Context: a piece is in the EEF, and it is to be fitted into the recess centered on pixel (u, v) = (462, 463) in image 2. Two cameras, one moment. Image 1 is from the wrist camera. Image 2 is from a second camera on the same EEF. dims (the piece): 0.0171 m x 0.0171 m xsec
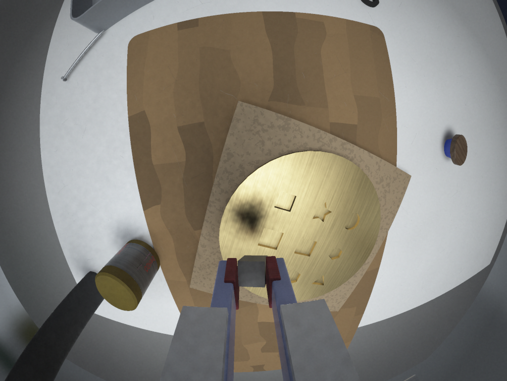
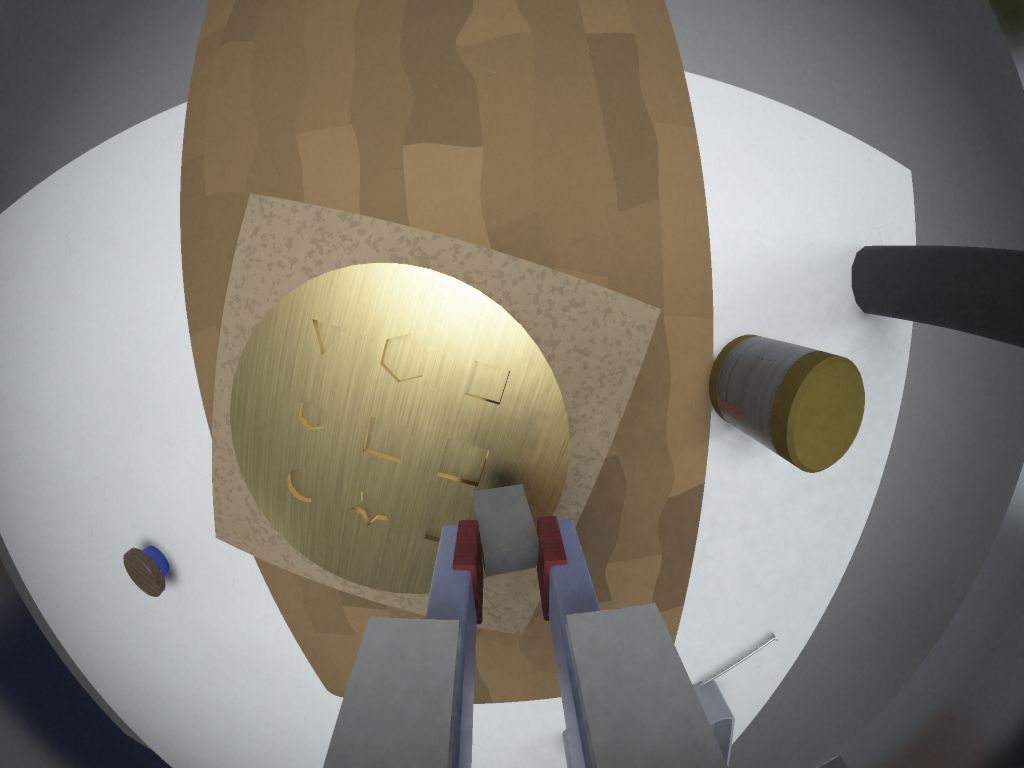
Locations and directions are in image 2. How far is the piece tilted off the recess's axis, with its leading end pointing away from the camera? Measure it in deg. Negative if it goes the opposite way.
-24
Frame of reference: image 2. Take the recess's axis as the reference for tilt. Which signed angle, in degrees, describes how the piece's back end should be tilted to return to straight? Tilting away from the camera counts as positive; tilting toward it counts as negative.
-24°
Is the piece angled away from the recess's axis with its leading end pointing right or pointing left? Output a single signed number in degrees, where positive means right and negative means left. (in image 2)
-12
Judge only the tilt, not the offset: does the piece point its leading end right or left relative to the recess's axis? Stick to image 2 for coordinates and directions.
left
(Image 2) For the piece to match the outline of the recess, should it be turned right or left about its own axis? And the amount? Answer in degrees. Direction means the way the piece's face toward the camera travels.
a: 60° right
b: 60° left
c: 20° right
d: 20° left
c
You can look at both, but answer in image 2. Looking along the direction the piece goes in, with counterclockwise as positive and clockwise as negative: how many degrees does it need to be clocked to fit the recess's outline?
-20°
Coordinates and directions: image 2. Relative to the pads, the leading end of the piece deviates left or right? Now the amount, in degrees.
9° left
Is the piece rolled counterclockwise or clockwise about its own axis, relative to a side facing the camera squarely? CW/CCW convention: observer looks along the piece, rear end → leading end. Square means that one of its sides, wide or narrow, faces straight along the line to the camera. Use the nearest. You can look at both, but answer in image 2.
clockwise
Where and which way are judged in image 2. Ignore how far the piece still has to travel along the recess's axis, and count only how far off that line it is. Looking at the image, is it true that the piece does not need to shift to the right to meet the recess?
Yes
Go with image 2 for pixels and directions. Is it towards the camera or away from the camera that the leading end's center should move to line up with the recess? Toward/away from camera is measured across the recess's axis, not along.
away
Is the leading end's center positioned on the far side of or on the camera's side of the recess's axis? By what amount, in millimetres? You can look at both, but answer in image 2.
3.5 mm to the camera's side
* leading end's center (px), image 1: (256, 266)
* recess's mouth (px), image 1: (270, 239)
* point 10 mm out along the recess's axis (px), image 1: (271, 244)
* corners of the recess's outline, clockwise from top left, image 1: (264, 227), (283, 233), (276, 249), (257, 245)
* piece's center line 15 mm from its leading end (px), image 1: (253, 271)
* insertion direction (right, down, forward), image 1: [-0.03, -0.27, 0.96]
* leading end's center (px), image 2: (497, 502)
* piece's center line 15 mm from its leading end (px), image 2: (506, 538)
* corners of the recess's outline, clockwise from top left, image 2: (447, 438), (489, 450), (477, 486), (437, 475)
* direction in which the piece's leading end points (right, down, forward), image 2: [-0.21, -0.61, 0.76]
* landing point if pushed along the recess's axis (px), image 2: (496, 458)
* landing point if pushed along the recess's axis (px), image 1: (254, 241)
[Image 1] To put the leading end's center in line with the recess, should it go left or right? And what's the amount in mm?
15.0 mm right
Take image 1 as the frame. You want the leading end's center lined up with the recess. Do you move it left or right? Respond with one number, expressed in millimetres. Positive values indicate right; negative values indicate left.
15.0
